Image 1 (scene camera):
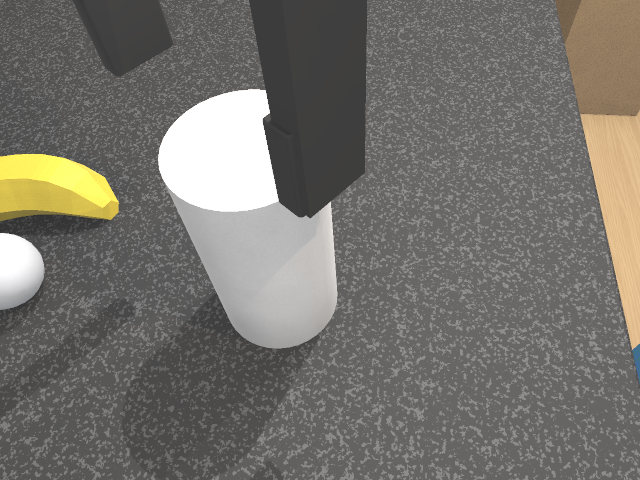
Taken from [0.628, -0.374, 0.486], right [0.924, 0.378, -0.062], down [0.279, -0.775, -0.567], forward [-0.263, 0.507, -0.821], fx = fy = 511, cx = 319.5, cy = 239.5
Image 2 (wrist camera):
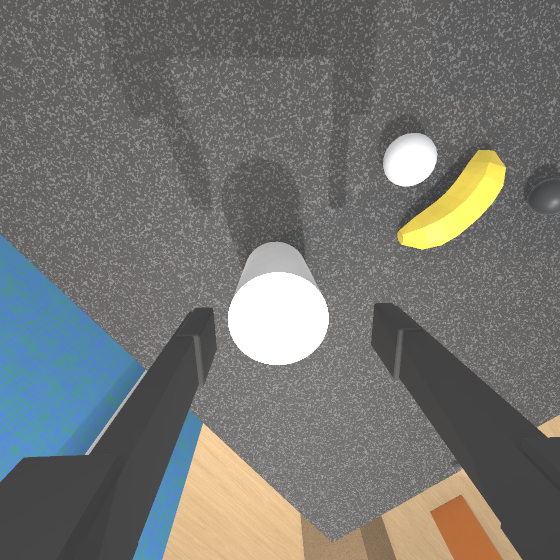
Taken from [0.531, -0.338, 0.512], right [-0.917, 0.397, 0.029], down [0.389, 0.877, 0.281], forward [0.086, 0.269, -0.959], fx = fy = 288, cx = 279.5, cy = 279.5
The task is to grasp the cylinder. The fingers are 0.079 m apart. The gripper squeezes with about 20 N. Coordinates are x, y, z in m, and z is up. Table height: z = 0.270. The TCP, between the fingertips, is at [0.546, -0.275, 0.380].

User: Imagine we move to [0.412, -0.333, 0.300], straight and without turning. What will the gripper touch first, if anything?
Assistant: The cylinder
